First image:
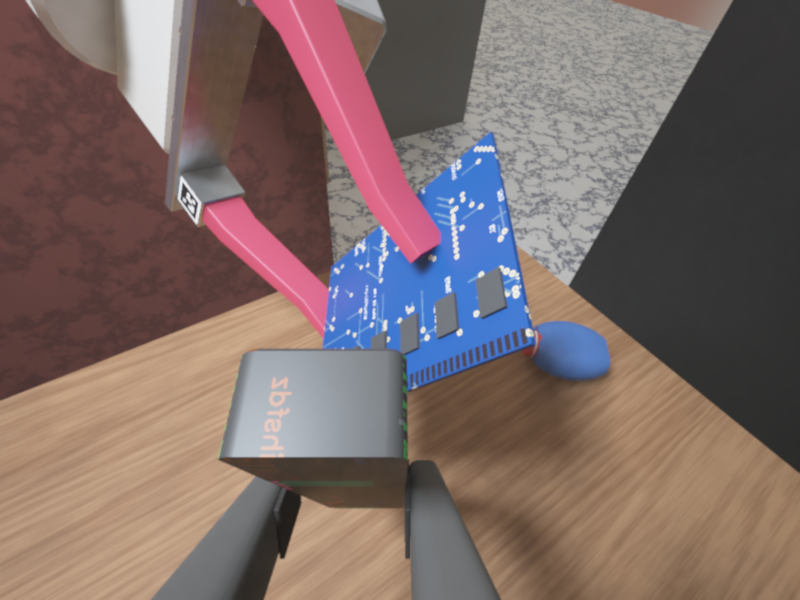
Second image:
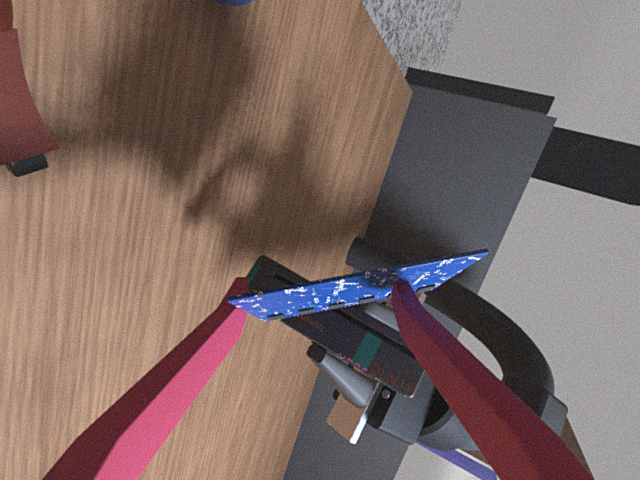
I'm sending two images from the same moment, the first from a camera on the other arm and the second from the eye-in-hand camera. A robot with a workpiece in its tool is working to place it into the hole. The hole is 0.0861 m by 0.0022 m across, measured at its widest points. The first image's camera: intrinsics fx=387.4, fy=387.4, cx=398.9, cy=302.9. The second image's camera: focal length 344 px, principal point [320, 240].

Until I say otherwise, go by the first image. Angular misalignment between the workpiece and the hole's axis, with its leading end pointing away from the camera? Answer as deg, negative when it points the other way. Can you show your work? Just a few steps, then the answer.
Leading end at [396, 395]
50 mm back along its center line: [396, 250]
If it were straight, that would be at [396, 250]
The difference has a component of 0.0 px away from the camera
At about 1.88 px/mm, that's 0.0 / 1.88 = 0.0 mm
Its rear end leans asin(0.0 / 50) = 0° that way
Answer: 0
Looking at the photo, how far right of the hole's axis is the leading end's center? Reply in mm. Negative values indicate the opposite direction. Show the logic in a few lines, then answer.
Leading end at [396, 395], hole at [379, 425]
Gap along the axis ≈ 7.8 mm
Pushed straight in, it lands at [395, 424]
Its miss has a component of 16.9 px right
Scale that way ≈ 3.84 px/mm
Offset = 16.9 / 3.84 = 4.4 mm
Answer: 4.4
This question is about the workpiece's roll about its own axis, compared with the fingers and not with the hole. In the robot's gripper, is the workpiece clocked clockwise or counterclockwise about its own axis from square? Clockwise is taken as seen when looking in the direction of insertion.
Counterclockwise
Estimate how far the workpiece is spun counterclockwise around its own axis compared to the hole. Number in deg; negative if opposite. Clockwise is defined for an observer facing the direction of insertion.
41
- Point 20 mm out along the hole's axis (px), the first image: [380, 354]
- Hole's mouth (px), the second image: [343, 313]
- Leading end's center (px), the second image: [348, 304]
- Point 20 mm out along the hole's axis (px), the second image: [345, 308]
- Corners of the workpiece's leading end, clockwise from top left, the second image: [268, 318], [426, 288], [427, 291], [269, 321]
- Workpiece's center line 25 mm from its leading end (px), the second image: [351, 296]
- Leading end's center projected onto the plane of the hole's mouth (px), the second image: [347, 306]
